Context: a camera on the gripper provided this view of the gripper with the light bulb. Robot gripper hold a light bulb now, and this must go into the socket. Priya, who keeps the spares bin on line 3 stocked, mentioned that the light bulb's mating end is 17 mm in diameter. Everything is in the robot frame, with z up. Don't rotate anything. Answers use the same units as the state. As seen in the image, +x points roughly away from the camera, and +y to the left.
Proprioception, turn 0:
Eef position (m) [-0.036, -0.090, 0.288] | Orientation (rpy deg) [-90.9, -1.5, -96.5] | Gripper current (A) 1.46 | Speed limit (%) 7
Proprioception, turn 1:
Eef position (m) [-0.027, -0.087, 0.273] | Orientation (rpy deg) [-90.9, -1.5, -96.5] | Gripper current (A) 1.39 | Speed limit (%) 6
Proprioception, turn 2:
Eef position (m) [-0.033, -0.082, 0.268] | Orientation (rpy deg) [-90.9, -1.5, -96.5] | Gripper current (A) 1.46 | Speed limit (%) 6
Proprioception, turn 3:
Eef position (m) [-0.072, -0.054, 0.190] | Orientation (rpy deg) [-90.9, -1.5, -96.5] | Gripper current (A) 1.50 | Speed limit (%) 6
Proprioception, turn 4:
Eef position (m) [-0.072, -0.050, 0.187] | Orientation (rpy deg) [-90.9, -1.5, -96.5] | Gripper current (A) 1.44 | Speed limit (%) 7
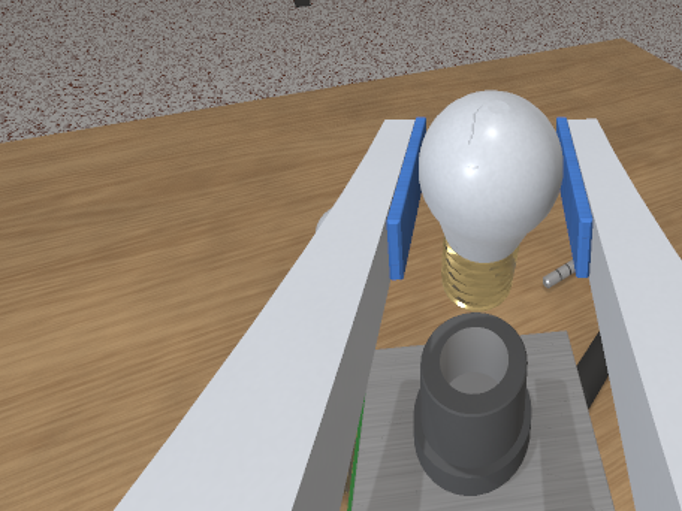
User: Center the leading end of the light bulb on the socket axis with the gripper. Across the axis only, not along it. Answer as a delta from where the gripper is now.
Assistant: [0.008, -0.001, 0.000]

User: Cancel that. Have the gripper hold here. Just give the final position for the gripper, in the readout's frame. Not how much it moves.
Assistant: [-0.072, -0.050, 0.187]

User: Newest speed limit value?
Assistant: 7%
